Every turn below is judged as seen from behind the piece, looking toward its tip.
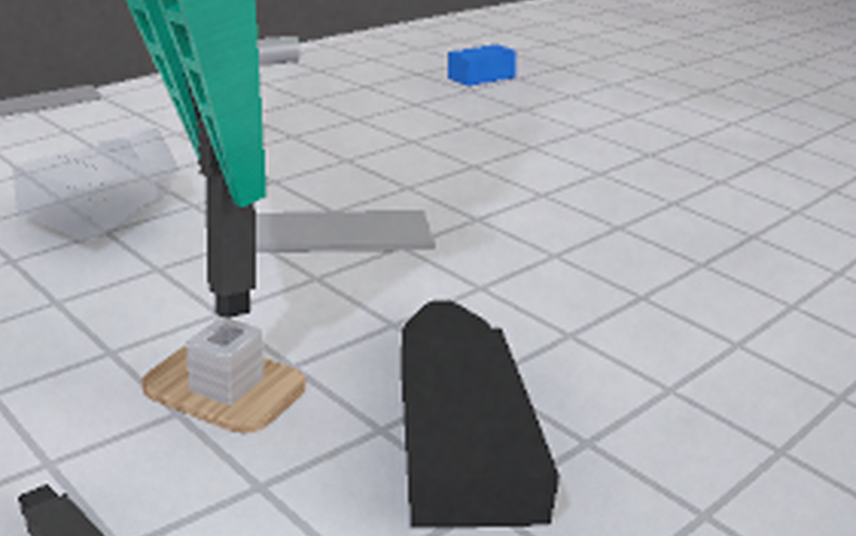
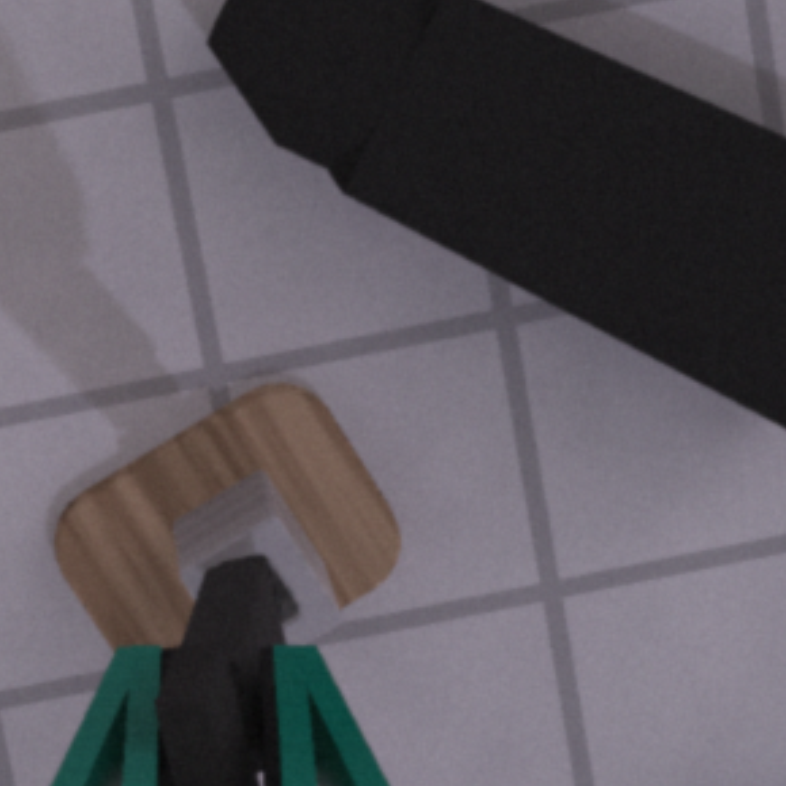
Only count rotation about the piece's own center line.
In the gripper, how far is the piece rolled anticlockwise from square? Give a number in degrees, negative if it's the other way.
+13

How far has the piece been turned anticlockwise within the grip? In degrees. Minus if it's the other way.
+13
